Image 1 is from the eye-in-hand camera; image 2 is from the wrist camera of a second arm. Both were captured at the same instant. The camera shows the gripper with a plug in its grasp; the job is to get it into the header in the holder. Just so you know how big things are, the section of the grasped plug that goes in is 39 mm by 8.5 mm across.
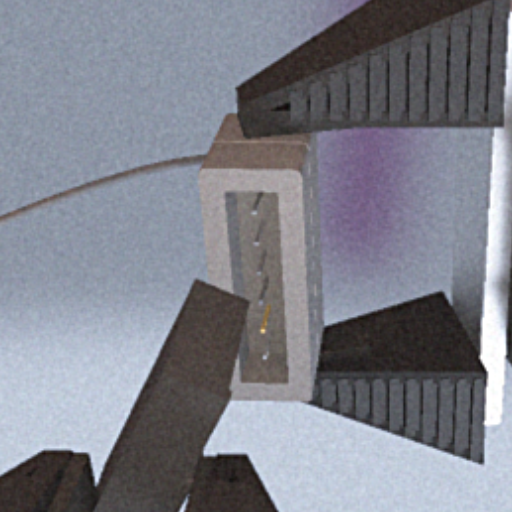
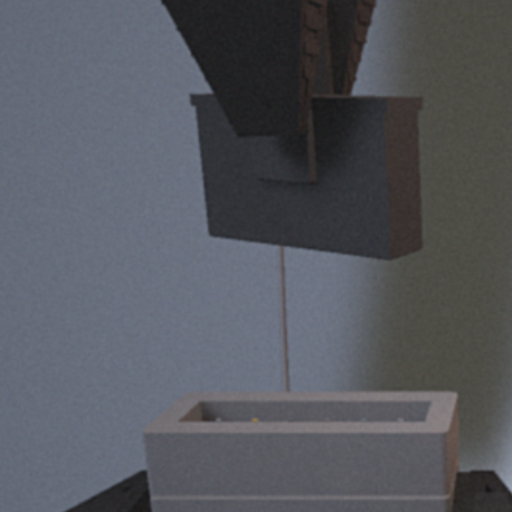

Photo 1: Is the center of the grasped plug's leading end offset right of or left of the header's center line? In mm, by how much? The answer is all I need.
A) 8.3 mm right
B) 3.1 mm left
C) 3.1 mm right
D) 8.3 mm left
D

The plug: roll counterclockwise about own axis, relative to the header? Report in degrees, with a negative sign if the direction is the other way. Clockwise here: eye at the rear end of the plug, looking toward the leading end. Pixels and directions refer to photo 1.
-27

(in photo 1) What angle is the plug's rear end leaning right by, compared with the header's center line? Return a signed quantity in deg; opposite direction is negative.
2

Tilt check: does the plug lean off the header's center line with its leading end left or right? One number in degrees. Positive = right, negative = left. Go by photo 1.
-2

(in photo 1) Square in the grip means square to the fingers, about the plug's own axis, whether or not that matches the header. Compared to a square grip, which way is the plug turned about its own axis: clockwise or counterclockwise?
Clockwise

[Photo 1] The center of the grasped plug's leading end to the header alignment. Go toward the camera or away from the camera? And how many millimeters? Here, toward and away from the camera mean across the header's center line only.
Toward, 3.1 mm
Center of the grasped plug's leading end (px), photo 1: [174, 385]
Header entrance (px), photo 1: [258, 292]
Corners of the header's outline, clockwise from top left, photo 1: [224, 191], [277, 192], [289, 383], [240, 383]
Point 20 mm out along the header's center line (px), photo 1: [239, 360]
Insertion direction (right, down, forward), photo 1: [0.01, -0.48, 0.88]
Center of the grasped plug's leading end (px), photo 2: [311, 243]
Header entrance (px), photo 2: [308, 411]
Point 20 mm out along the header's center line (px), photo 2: [300, 293]
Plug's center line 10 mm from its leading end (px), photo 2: [307, 183]
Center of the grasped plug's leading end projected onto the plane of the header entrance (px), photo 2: [321, 391]
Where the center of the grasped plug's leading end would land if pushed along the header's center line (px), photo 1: [207, 292]

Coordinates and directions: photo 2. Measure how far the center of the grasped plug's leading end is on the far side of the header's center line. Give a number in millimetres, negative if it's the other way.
8.6

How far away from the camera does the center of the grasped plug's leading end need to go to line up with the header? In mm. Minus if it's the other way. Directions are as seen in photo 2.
-8.6
